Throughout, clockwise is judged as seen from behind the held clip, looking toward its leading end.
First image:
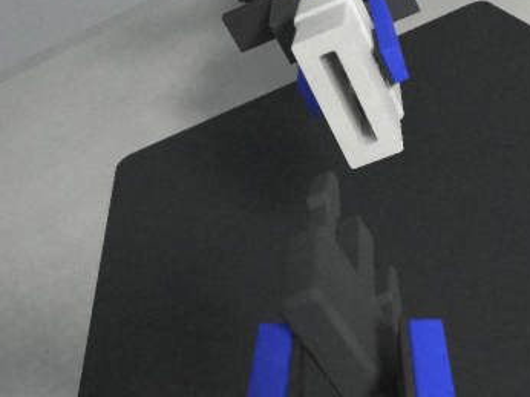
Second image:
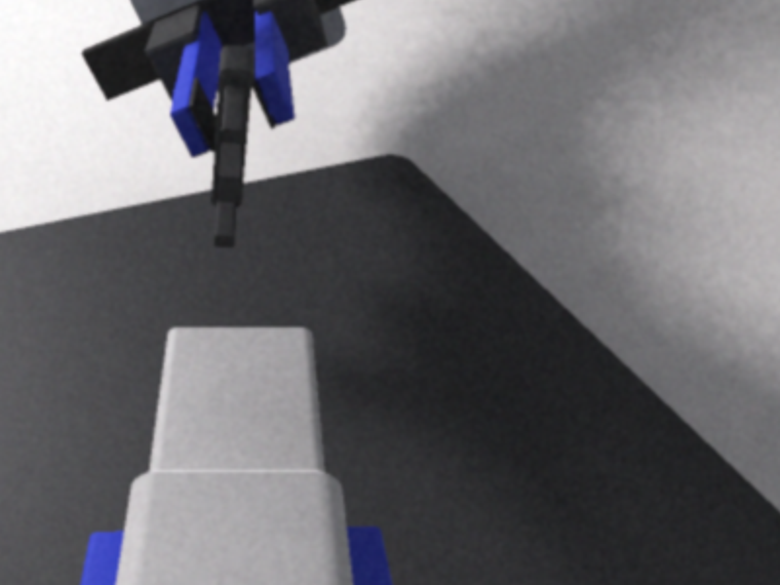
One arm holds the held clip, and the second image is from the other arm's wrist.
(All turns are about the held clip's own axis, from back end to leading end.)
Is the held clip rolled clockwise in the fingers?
no

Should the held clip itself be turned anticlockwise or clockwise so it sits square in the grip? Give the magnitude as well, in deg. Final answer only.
clockwise, 28°
